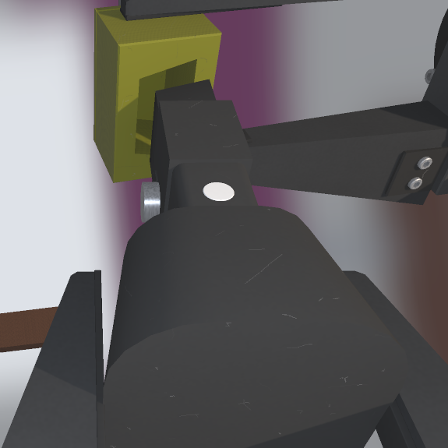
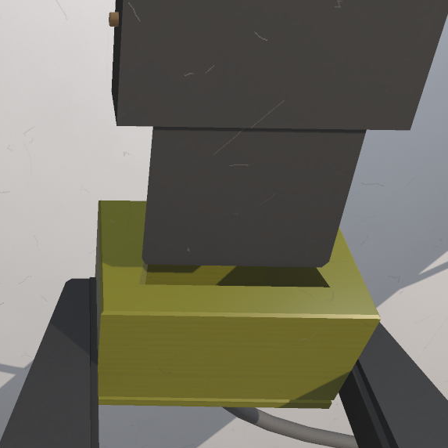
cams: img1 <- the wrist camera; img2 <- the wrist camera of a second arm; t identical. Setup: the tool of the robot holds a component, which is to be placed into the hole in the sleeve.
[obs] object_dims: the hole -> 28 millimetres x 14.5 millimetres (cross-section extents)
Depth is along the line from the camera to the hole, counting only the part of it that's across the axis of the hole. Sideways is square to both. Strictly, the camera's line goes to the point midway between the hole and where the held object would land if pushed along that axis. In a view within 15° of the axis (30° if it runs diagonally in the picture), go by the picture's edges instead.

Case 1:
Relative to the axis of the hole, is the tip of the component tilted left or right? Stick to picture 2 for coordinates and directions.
Right
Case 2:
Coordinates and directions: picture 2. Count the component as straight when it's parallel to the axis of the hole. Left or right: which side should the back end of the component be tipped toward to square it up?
Right
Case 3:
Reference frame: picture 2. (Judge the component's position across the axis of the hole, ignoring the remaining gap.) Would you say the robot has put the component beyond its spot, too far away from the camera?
No
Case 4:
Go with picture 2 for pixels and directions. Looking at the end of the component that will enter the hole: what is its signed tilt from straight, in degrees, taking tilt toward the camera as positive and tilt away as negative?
13°
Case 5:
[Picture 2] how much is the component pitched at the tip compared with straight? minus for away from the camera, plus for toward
+13°
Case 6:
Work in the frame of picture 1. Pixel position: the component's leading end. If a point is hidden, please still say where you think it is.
(176, 124)
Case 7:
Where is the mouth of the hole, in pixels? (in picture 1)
(163, 114)
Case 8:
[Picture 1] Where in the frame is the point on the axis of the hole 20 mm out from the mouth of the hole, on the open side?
(190, 156)
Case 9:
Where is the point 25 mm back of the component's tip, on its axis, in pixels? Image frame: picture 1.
(188, 182)
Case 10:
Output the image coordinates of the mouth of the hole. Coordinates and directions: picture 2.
(226, 252)
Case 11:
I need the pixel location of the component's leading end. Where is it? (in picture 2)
(224, 244)
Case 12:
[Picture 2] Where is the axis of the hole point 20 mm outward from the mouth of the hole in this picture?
(255, 139)
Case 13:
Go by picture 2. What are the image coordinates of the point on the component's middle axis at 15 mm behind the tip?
(241, 146)
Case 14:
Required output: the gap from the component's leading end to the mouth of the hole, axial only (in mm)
4
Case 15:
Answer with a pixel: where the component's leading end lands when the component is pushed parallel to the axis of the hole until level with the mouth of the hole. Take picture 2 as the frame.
(220, 262)
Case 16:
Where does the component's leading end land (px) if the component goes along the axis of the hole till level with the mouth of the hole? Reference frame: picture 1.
(172, 117)
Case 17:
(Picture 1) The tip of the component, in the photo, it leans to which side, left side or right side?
right
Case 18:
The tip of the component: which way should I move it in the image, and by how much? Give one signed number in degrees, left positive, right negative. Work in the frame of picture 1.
11°
